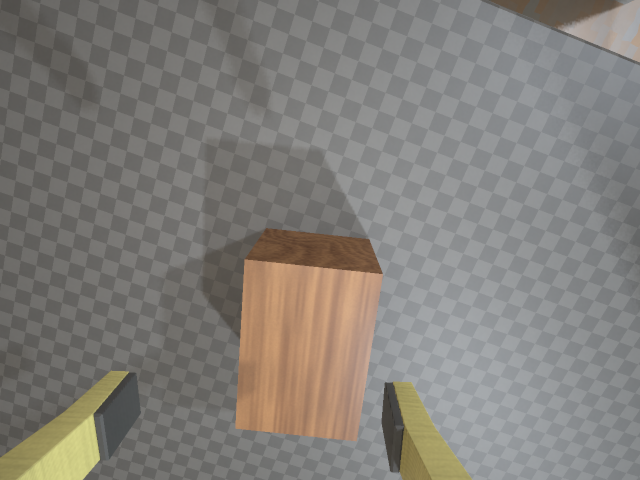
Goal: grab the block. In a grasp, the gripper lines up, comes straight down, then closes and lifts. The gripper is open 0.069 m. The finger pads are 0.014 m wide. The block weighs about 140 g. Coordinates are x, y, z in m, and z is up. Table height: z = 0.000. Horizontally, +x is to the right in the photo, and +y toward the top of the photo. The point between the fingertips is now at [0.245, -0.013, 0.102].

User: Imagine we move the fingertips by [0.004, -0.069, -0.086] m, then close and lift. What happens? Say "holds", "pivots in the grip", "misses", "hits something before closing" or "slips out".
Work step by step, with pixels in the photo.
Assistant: Open fingertips: [238, 398] and [364, 402]
Their height above the table: 0.016 m
Way in: clear.
Between the pads: nothing. They close 0.002 m to the side of it.
Answer: misses

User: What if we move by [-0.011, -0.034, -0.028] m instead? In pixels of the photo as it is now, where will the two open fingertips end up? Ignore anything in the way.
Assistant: [156, 420] and [338, 427]

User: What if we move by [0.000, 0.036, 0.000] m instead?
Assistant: [122, 273] and [388, 282]
